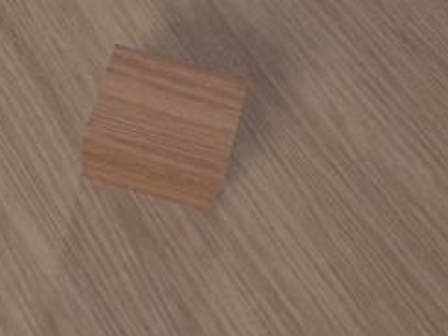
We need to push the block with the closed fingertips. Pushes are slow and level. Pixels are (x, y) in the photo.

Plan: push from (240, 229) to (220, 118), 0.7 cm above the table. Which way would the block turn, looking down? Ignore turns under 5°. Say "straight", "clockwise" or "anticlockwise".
anticlockwise
